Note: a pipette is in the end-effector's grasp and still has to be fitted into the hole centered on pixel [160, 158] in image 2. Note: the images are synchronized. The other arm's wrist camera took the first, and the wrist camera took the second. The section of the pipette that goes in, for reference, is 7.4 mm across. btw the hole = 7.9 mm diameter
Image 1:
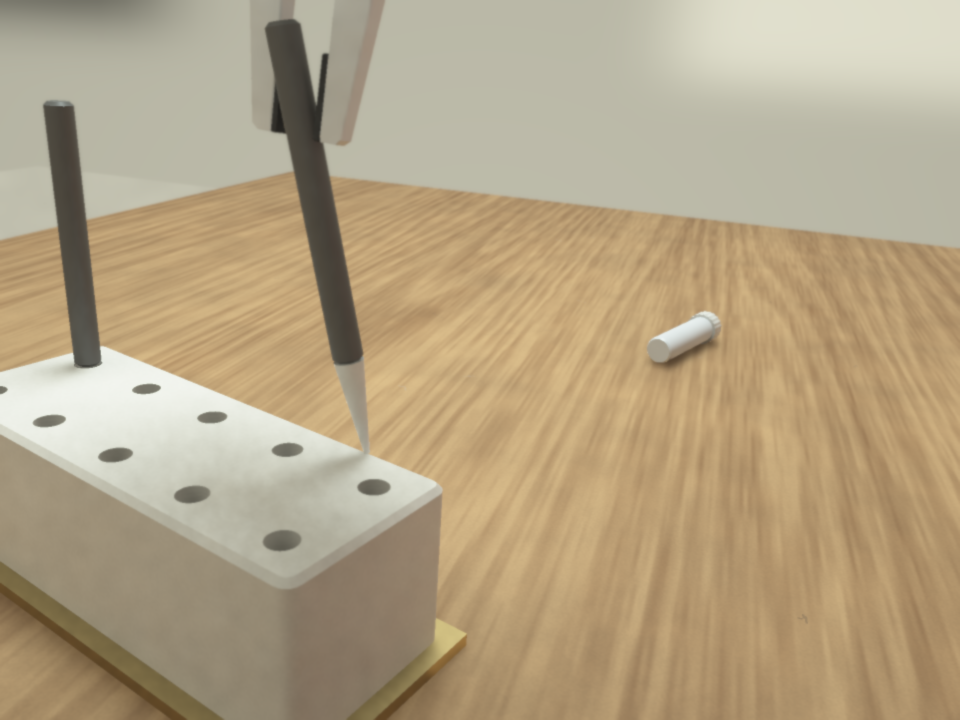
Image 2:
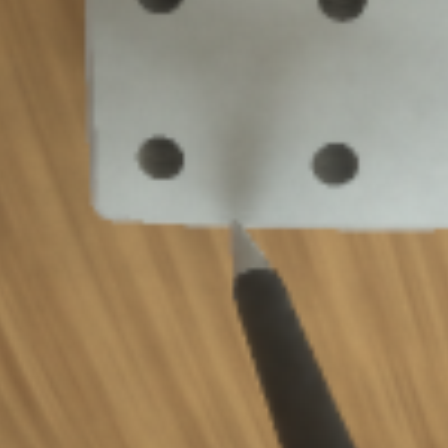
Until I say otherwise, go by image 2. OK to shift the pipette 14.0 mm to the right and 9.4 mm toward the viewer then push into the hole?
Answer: No. That move goes the wrong way. Tilt the pipette's tail end 9 degrees to the left and 7 degrees away from the viewer, pivoting on its tip. Shift the pipette 14.0 mm to the left and 9.4 mm toward the viewer. Then slide it straight in.
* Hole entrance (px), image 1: (374, 487)
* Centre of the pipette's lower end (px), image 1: (366, 452)
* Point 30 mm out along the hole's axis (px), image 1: (376, 368)
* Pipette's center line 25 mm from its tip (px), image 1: (348, 361)
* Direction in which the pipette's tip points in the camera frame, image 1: [0.13, 0.93, 0.34]
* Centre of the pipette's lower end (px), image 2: (235, 223)
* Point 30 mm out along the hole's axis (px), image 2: (137, 246)
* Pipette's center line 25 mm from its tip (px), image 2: (257, 288)
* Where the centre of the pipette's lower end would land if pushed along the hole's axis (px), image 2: (235, 222)
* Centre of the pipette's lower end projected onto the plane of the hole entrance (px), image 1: (366, 453)
